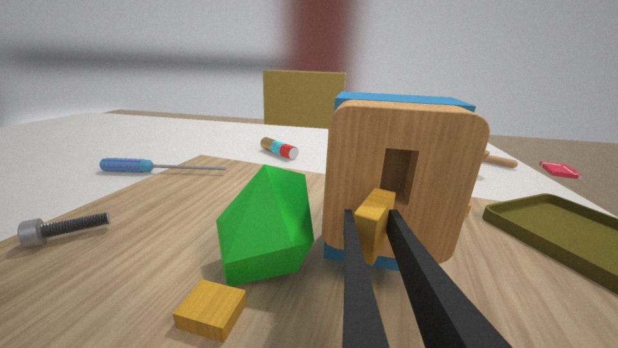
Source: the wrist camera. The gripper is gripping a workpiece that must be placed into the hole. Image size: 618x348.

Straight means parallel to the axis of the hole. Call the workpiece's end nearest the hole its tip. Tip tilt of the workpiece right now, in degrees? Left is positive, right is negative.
-19°

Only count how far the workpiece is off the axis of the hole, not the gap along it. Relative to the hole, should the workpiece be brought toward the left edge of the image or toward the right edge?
It should be brought toward the right edge.

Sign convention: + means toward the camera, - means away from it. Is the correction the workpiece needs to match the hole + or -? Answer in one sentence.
The correction is +.

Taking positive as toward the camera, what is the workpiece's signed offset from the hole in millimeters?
-15.2 mm
